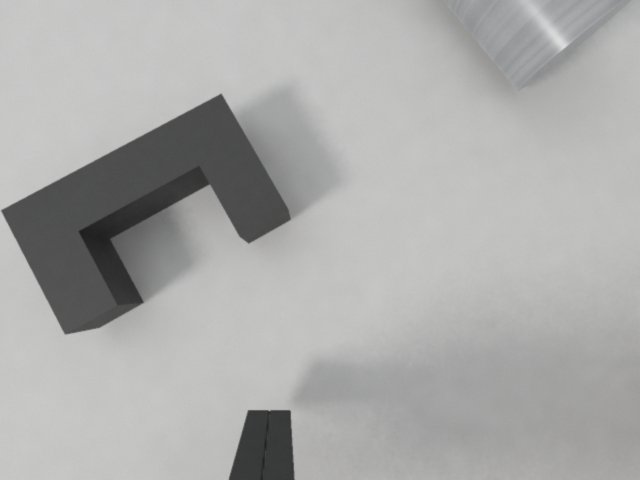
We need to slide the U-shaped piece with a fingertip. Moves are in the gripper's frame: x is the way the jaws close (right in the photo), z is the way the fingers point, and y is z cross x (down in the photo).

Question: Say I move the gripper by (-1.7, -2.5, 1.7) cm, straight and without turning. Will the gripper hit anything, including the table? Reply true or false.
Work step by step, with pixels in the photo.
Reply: Path of the gripper's tip: (270, 422) to (213, 315)
Height above the table: 1.4 cm to 1.4 cm
Nothing is in the way.
Answer: false
